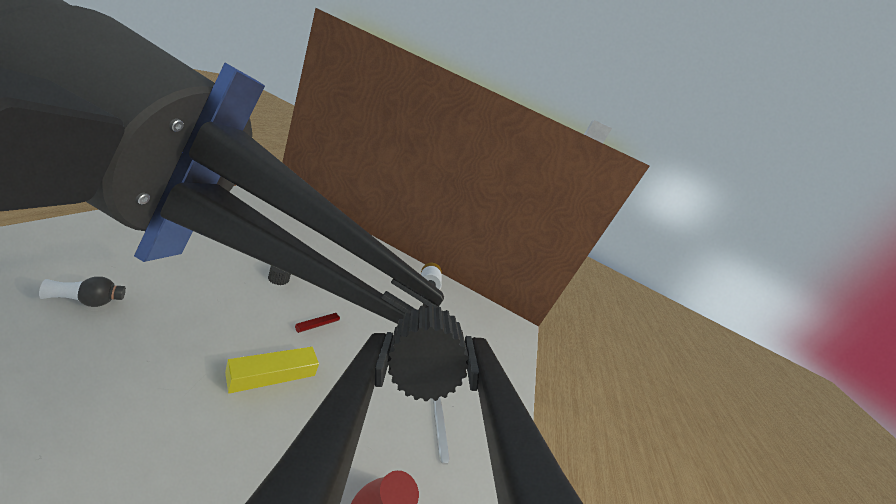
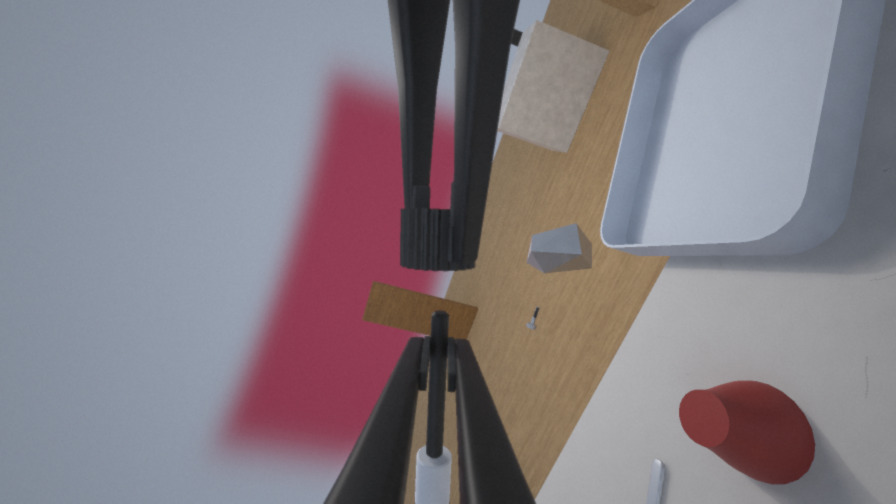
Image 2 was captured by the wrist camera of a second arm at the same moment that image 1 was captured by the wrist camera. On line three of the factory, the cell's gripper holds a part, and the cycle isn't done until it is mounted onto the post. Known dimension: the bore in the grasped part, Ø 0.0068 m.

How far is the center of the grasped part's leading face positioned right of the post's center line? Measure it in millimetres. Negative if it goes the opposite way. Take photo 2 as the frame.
-1.7

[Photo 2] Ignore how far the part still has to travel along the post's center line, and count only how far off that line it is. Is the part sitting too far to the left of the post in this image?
Yes

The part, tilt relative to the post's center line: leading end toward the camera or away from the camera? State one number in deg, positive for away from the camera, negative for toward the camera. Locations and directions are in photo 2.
-1

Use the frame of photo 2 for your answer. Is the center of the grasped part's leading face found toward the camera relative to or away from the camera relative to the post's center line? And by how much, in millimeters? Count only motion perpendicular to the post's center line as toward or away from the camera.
toward, 0.3 mm
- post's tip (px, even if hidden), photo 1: x=427, y=323
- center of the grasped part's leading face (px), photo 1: x=428, y=338
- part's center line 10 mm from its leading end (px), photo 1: x=428, y=350
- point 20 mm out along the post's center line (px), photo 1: x=426, y=345
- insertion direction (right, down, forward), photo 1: [-0.02, -0.20, 0.98]
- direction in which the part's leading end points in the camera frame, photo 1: [-0.05, -0.20, 0.98]
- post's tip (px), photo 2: x=440, y=311
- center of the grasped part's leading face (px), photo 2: x=437, y=265
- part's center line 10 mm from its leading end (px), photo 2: x=438, y=237
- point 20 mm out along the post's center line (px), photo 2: x=442, y=257
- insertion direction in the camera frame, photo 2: [-0.04, 0.99, 0.12]
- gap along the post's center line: 17.1 mm
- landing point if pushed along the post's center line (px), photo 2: x=435, y=312
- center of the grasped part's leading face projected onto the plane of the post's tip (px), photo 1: x=429, y=320

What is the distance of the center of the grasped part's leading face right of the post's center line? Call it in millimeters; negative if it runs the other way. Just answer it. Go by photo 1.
0.5
